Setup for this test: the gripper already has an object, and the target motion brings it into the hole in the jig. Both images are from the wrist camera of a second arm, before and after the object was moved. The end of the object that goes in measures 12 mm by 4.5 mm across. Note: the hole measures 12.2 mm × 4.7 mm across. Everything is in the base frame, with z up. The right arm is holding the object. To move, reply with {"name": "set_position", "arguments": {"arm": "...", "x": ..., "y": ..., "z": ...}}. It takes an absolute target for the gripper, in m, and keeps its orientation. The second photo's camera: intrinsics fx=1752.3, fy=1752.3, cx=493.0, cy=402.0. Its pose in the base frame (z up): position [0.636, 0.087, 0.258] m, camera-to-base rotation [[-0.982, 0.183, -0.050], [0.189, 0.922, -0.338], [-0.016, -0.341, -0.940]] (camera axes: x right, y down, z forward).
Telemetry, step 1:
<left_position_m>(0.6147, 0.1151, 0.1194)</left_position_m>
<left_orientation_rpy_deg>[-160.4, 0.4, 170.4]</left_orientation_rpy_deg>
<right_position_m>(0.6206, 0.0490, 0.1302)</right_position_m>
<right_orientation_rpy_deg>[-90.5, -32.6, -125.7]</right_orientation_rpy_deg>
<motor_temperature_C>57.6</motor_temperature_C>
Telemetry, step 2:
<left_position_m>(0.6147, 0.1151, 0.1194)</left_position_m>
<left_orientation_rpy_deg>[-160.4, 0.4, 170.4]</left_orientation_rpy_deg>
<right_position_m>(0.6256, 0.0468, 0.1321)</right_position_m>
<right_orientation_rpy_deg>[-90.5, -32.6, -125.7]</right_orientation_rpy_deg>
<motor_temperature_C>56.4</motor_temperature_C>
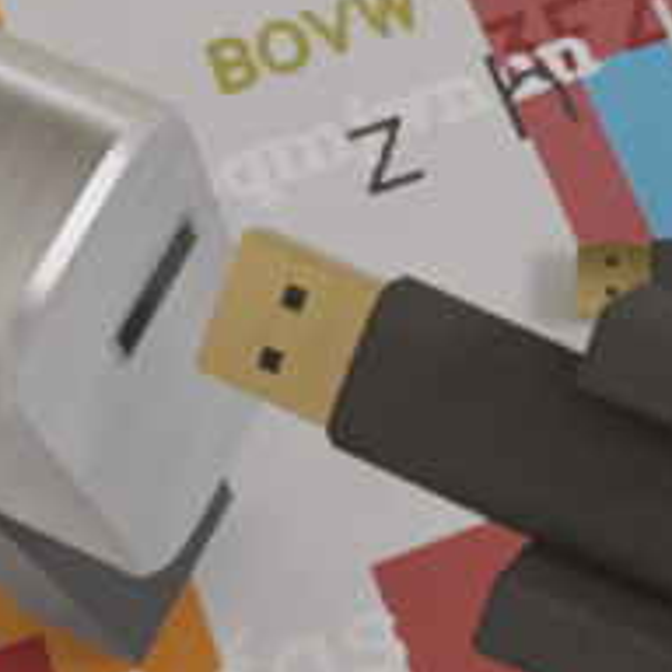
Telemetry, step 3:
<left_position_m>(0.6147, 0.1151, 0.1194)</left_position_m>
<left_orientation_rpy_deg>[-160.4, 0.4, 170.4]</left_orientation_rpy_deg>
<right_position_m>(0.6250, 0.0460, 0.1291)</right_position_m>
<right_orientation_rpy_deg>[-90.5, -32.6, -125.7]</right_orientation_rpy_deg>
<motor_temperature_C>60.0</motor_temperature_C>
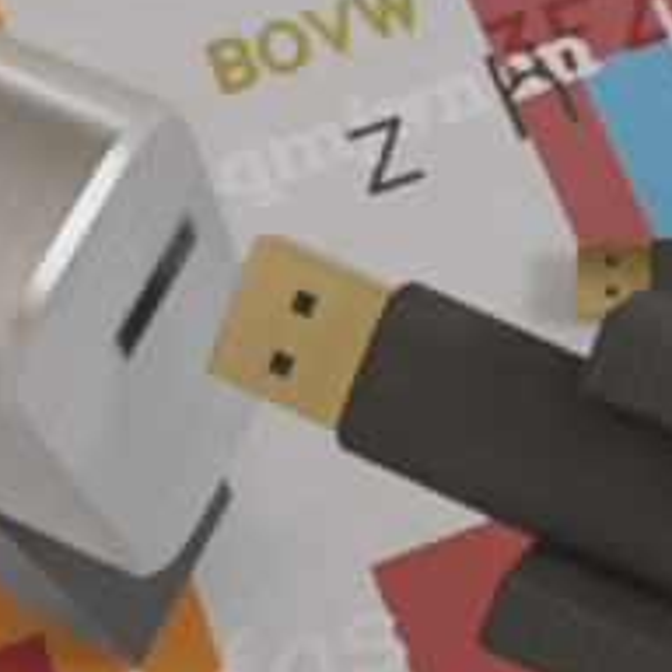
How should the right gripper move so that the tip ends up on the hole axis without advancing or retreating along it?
{"name": "set_position", "arguments": {"arm": "right", "x": 0.6250, "y": 0.0460, "z": 0.1235}}
